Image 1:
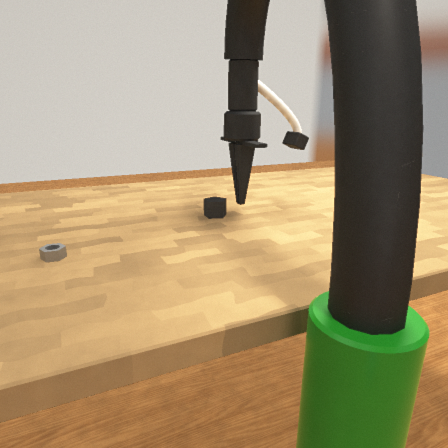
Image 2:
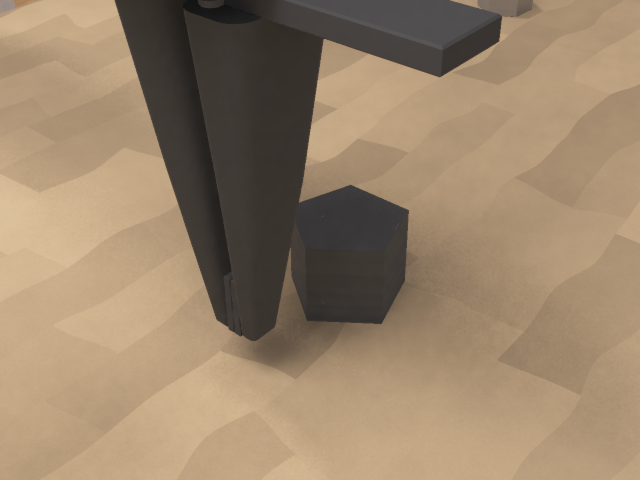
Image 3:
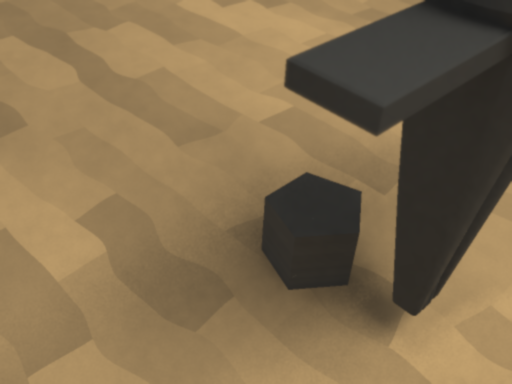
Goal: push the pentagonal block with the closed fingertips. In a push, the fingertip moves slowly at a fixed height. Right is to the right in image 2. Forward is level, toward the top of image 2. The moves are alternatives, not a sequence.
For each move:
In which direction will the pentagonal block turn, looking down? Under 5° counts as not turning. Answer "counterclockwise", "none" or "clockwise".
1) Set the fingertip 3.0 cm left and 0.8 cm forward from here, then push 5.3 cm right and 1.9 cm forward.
counterclockwise
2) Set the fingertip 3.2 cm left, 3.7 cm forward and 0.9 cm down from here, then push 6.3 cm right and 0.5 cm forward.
clockwise
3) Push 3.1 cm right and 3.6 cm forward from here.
none
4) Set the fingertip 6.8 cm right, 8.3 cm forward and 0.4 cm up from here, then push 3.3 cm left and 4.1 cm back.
none
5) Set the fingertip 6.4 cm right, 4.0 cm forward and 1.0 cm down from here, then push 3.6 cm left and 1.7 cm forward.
counterclockwise
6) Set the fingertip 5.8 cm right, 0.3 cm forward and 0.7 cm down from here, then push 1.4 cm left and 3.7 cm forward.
counterclockwise
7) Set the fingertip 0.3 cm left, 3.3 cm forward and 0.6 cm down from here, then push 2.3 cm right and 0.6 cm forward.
clockwise
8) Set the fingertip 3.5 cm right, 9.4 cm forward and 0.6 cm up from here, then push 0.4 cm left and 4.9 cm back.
none
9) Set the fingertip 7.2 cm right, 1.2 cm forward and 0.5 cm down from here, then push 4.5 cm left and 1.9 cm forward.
clockwise
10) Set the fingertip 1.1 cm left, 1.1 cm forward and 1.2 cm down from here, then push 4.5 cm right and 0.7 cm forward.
counterclockwise
